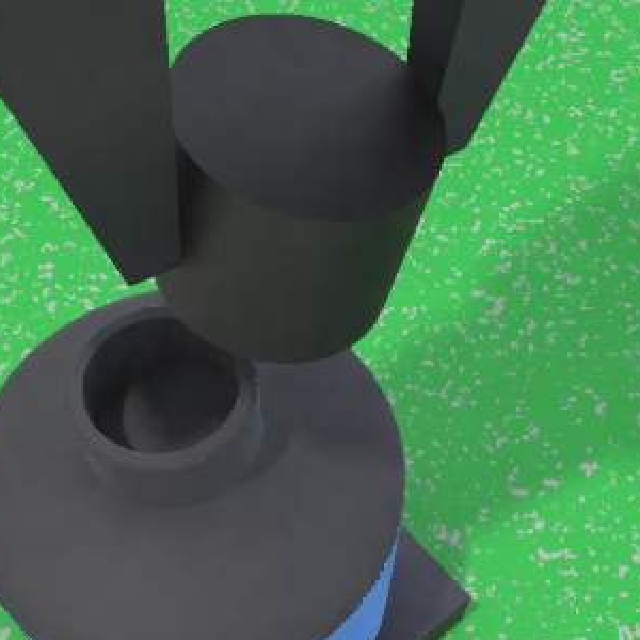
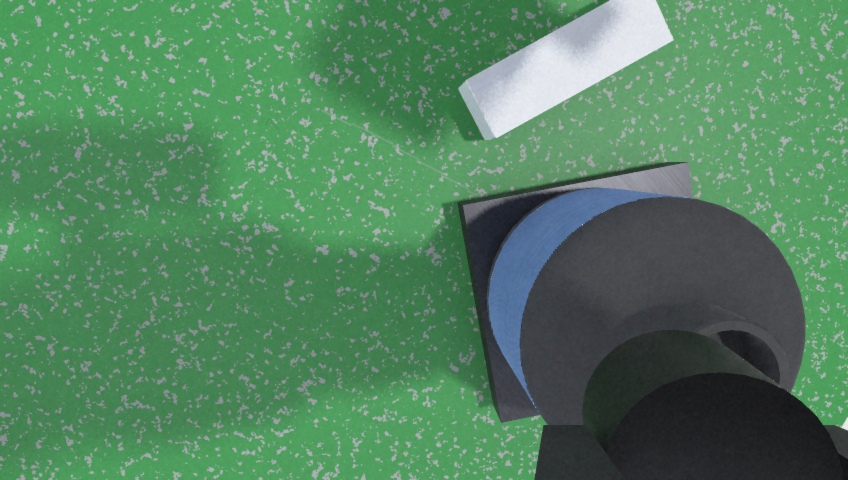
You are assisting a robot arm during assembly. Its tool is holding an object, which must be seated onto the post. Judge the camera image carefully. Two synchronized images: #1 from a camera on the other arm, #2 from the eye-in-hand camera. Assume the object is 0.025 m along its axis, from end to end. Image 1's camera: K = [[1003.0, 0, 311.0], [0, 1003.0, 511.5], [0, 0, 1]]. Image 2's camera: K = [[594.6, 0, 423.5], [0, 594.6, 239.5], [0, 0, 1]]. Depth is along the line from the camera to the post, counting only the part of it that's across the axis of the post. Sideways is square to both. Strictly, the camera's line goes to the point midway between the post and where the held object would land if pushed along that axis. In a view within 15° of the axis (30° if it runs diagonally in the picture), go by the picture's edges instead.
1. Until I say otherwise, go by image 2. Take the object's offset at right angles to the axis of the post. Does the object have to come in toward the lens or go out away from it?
out
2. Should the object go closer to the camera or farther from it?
Farther
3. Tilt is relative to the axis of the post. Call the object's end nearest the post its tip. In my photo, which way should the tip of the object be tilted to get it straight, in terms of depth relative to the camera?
Toward the camera
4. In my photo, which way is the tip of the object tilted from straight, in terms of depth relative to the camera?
Away from the camera
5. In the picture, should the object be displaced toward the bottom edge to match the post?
No
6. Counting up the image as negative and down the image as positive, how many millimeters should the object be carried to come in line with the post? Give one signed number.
-11.2 mm
